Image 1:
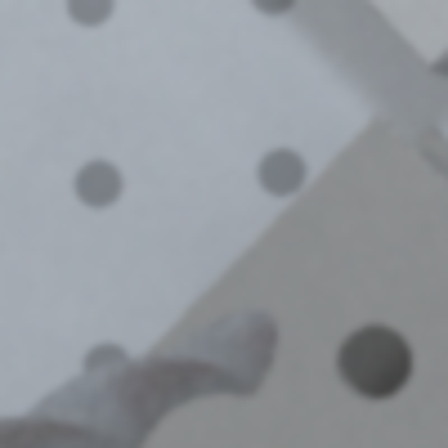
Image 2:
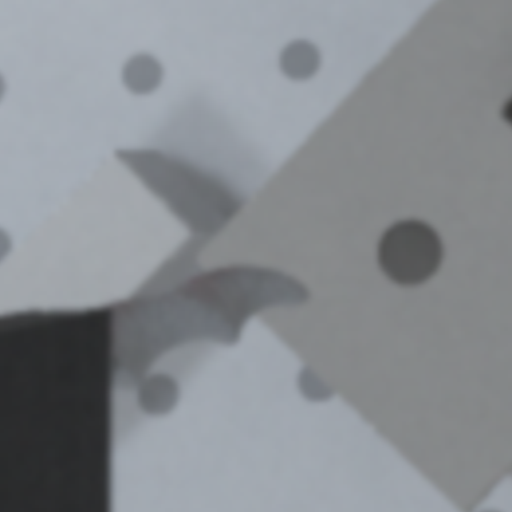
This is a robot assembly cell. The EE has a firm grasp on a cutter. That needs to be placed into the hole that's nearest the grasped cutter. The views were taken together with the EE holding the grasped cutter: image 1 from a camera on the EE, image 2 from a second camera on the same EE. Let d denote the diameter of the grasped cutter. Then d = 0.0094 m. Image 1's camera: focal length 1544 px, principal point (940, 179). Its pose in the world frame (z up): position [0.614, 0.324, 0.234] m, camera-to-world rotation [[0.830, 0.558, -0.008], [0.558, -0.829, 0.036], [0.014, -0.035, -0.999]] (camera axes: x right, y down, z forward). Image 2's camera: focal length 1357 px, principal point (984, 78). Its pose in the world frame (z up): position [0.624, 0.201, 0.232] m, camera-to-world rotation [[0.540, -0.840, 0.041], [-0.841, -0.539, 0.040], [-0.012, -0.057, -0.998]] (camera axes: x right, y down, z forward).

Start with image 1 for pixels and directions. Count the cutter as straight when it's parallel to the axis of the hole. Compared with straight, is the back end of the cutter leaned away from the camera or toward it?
Away from the camera
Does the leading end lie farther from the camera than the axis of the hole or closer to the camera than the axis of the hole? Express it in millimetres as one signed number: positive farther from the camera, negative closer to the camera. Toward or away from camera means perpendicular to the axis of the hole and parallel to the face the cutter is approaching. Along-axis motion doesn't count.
1.4
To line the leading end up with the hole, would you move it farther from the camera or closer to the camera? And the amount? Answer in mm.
1.4 mm closer
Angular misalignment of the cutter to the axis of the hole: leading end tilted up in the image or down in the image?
up
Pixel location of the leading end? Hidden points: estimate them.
(257, 348)
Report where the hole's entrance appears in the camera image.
(374, 362)
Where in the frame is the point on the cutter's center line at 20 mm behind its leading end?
(161, 391)
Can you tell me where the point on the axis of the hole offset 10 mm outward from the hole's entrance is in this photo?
(347, 369)
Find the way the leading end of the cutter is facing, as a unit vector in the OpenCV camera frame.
[0.04, -0.11, 0.99]
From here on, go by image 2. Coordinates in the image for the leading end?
(272, 288)
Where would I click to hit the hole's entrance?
(410, 252)
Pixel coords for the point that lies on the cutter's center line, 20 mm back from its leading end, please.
(204, 314)
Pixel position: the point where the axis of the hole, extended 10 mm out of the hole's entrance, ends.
(380, 257)
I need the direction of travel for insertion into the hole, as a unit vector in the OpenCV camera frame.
[0.01, 0.06, 1.00]
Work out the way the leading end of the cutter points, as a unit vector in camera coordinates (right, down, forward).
[-0.13, 0.00, 0.99]
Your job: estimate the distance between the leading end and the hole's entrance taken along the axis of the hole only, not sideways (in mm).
31.4
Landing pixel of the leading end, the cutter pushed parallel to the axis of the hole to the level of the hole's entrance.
(382, 268)
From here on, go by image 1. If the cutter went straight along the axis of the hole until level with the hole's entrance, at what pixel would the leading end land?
(357, 331)
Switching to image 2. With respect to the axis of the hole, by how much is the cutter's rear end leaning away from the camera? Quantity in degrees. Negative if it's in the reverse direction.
-8
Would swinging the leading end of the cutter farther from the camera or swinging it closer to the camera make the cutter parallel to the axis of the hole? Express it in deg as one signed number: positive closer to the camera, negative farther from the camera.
8
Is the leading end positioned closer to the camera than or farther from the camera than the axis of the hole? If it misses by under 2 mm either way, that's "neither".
farther
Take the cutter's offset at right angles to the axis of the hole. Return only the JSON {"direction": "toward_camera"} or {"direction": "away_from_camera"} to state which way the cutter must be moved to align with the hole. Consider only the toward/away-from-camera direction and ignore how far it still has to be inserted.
{"direction": "toward_camera"}
